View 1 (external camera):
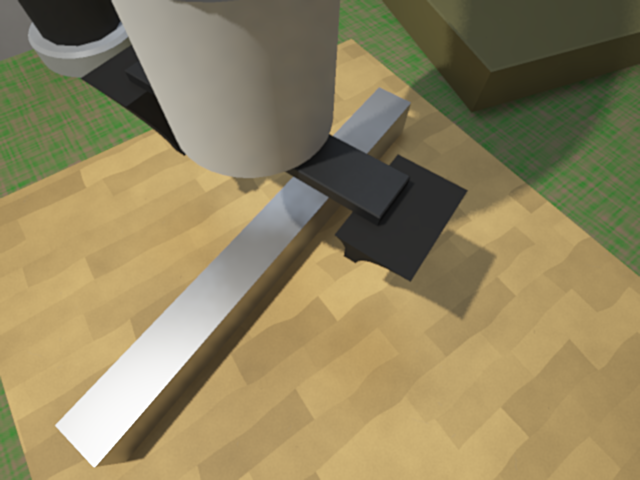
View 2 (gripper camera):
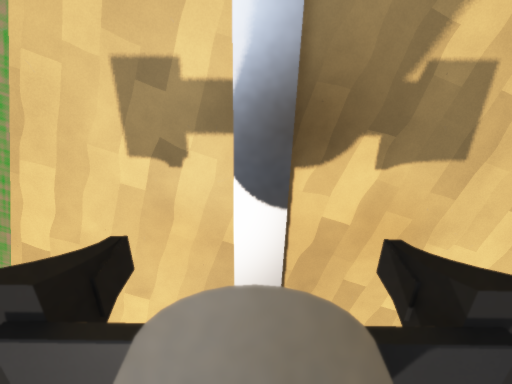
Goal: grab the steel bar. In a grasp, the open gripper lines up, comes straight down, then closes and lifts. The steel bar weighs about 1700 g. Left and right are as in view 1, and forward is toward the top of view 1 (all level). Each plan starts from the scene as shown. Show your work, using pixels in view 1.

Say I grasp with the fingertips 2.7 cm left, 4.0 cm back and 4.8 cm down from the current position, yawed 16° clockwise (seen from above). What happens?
Open fingertips: (182, 236) and (279, 370)
Their height above the table: 1.0 cm
Way in: clear.
The fingers overlap it by 1.9 cm from their tips.
Width at the pads: 3.1 cm
Once gripped, the pads press on it about 15° from head-on.
Weight: about 1700 g
Center of mass: (276, 238), 4.6 cm horizontally from the middle of where it's gripped
That's more twist than the pads can resist.
Answer: It swings in the fingers, since they grip too far from its center of mass.

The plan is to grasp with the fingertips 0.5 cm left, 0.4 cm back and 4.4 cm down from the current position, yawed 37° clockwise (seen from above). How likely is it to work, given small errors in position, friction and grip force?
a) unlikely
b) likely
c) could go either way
Open fingertips: (249, 176) and (292, 318)
Their height above the table: 1.4 cm
Way in: clear.
The fingers overlap it by 1.5 cm from their tips.
They meet a corner or a slope.
That's too steep for friction to hold.
Answer: a

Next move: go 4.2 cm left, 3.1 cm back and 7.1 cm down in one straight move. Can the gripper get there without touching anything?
Path of the gripper's tip: (268, 191) to (212, 295)
Height above the table: 5.9 cm to -1.2 cm
After 7.3 cm, a finger hits the table at (295, 317).
Answer: No.
